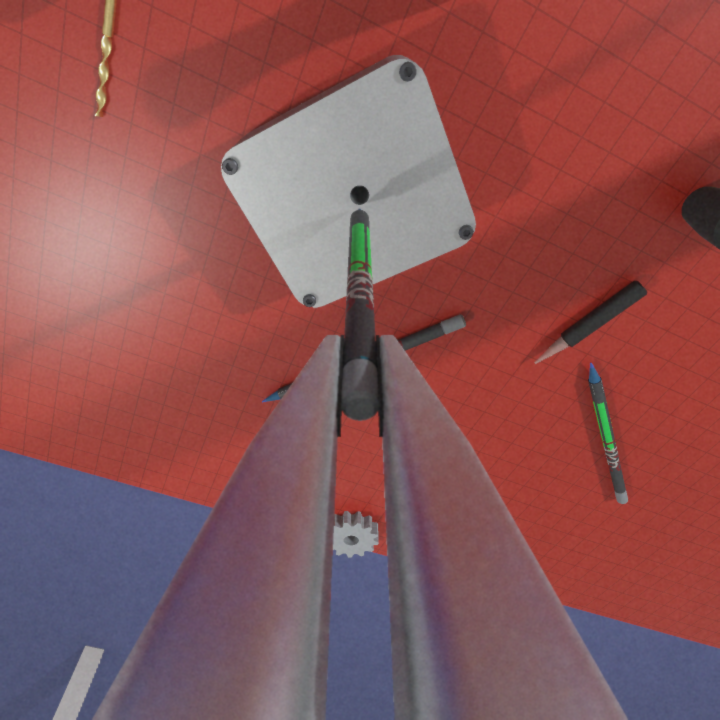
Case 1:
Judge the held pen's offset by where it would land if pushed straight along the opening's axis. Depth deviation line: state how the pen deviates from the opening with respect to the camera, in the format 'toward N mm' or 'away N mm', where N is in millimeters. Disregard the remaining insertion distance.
away 4.6 mm
